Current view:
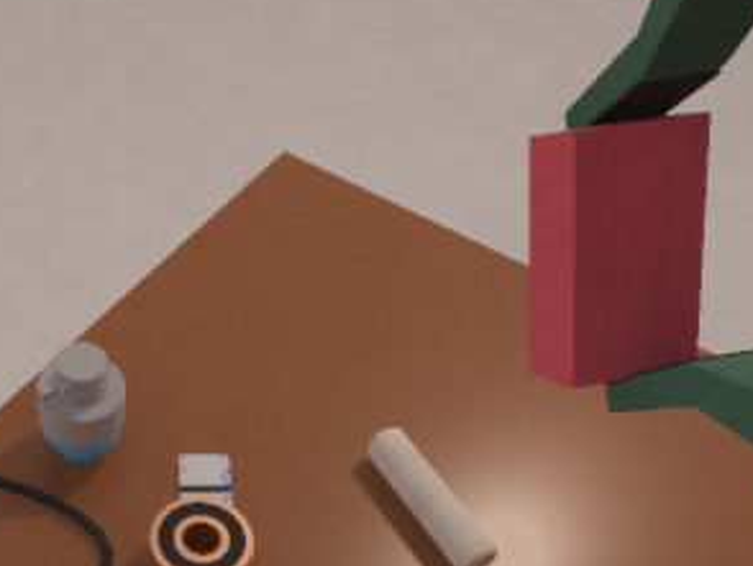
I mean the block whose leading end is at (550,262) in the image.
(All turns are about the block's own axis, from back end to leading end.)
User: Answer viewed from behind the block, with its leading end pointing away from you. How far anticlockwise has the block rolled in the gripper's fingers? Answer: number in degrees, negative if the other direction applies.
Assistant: 19
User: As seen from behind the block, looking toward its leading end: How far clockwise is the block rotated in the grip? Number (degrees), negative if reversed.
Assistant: -19
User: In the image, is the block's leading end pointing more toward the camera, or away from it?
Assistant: Toward
